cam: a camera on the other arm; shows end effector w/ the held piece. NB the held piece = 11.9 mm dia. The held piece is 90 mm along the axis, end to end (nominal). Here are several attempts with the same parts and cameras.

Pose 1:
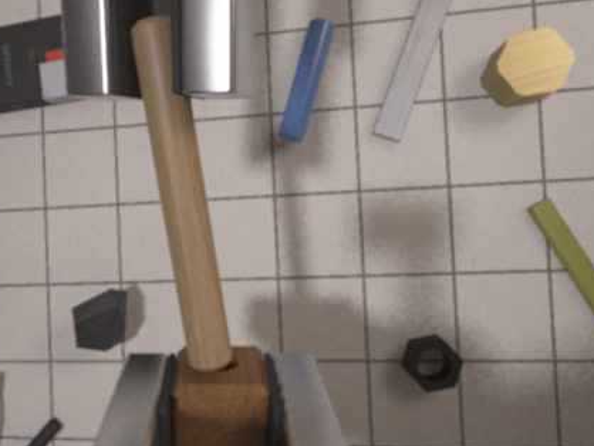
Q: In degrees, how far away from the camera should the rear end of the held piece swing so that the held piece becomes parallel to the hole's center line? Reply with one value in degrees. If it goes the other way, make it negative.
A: -3
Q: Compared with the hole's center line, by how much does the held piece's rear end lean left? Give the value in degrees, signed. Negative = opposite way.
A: 9
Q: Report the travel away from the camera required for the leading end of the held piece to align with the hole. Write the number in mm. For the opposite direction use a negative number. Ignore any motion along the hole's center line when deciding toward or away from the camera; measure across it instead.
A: 5.9
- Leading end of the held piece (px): (211, 364)

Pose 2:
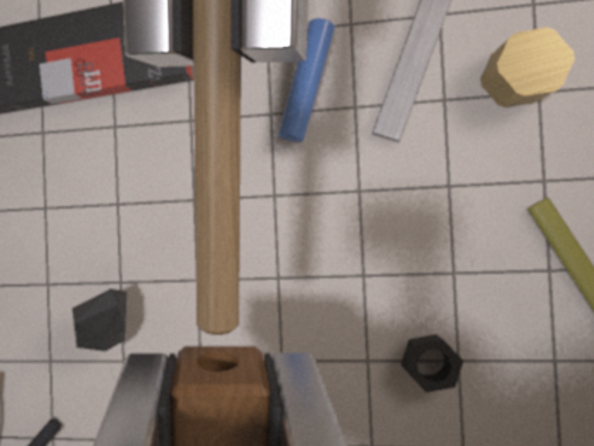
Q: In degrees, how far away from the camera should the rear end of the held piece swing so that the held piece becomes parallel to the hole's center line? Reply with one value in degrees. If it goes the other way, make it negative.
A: 0
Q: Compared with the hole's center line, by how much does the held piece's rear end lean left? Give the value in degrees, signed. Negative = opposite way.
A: 0
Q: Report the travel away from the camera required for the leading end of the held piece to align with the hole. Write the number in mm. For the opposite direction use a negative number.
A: 1.8
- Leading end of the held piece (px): (217, 328)

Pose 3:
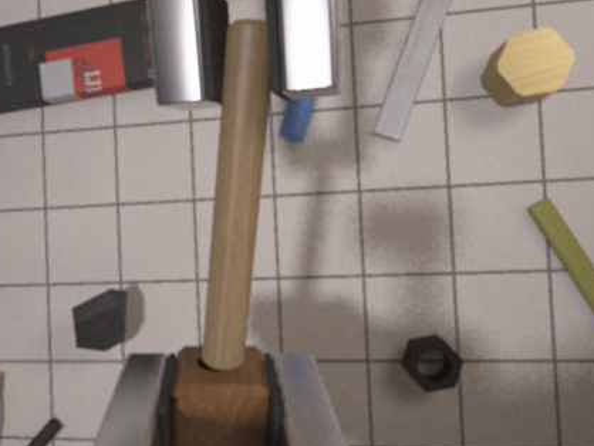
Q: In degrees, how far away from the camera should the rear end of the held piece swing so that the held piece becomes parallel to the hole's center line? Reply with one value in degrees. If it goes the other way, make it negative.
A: 2
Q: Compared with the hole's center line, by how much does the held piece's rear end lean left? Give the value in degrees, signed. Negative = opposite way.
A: -5
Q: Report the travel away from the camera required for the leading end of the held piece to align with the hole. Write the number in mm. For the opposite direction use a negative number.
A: 1.8
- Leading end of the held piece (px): (222, 362)

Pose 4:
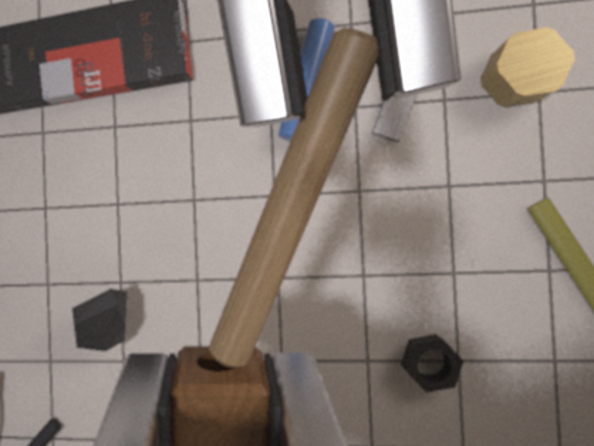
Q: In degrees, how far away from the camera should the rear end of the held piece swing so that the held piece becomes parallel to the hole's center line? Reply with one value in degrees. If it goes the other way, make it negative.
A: 5
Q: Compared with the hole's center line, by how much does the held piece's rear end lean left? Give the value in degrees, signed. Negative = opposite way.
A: -20
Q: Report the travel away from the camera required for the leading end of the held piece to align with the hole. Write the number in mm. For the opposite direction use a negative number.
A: 2.1
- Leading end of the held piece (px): (227, 357)

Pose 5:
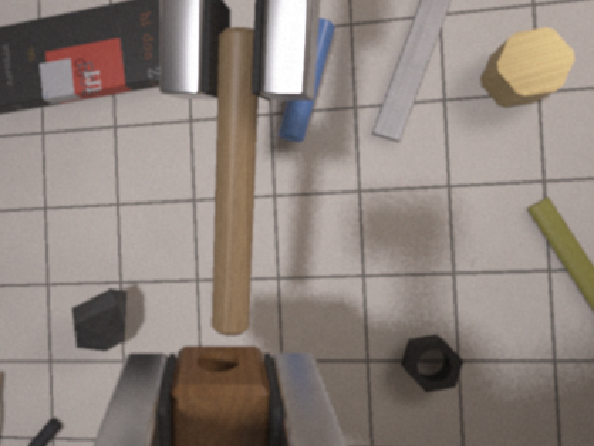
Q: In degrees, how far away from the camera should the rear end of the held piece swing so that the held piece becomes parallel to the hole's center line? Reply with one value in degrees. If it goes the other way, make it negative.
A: -1
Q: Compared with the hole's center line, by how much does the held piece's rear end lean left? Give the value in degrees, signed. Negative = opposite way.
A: -2
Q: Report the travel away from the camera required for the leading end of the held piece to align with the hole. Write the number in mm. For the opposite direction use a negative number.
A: -15.7
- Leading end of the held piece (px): (229, 330)
